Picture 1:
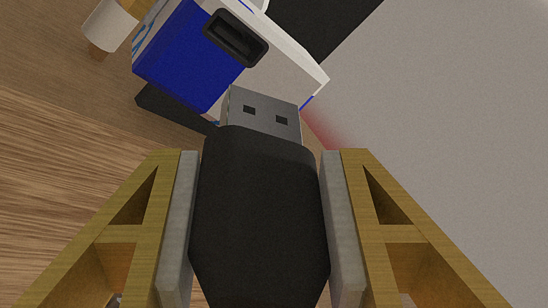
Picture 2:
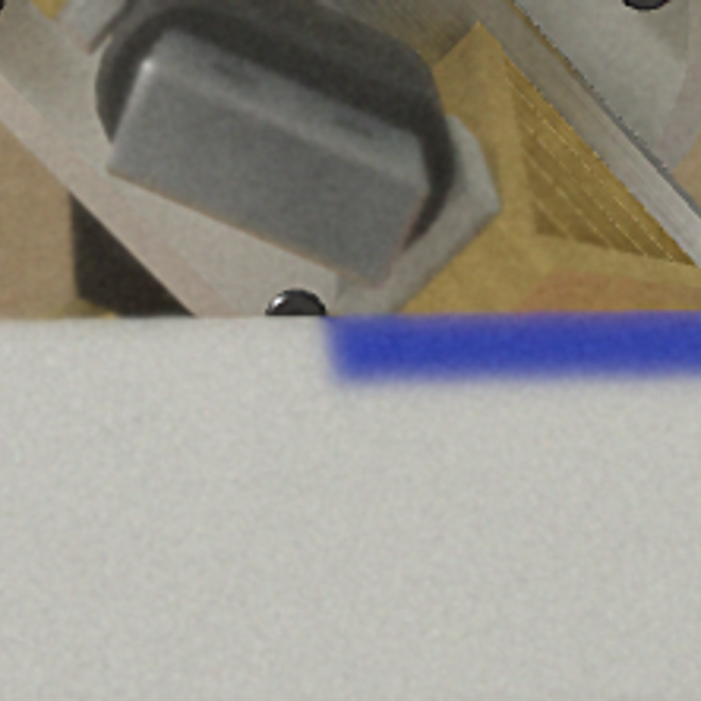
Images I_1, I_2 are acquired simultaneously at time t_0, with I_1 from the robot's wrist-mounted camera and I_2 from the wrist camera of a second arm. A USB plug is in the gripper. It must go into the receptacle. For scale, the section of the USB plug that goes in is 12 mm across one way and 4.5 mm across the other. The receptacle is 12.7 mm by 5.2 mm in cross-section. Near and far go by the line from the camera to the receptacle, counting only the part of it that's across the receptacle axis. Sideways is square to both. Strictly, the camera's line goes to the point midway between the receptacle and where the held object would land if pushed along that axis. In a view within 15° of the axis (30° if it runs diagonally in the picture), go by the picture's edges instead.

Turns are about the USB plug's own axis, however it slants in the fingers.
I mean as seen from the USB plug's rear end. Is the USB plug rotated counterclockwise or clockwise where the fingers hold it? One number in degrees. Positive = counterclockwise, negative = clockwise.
-21
